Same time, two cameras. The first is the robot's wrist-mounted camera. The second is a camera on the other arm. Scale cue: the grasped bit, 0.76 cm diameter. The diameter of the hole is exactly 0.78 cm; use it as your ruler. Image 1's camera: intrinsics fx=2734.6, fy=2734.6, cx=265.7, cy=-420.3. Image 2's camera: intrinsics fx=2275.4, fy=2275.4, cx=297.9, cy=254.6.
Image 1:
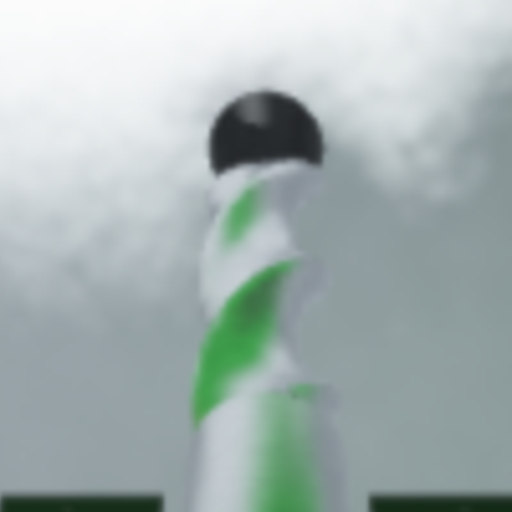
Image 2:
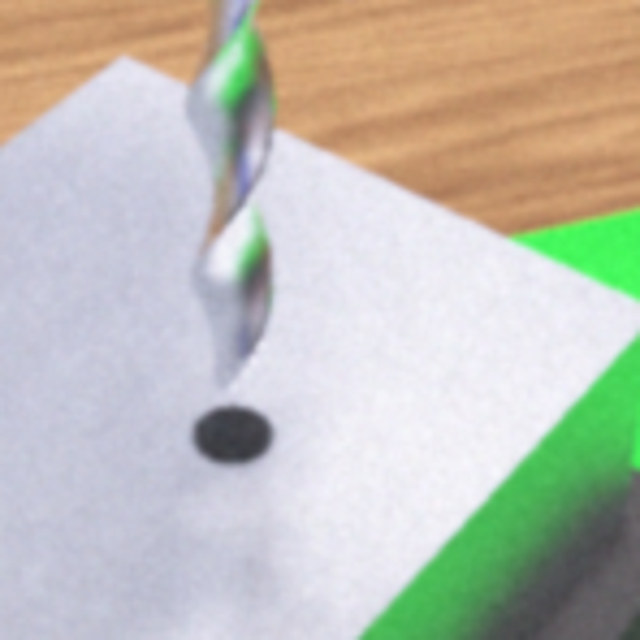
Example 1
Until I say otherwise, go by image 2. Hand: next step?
It's lined up and straight, so guide it straight in.
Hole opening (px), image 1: (265, 147)
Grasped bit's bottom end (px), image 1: (266, 188)
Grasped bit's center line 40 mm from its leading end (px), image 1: (266, 424)
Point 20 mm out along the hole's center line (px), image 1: (266, 238)
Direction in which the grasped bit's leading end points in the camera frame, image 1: [0.00, -0.06, 1.00]
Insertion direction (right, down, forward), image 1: [0.00, -0.06, 1.00]
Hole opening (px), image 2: (233, 434)
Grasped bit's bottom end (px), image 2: (232, 362)
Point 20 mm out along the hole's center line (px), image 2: (231, 277)
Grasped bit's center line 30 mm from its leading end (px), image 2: (230, 100)
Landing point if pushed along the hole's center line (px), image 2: (233, 434)
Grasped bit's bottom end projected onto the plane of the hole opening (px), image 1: (265, 147)
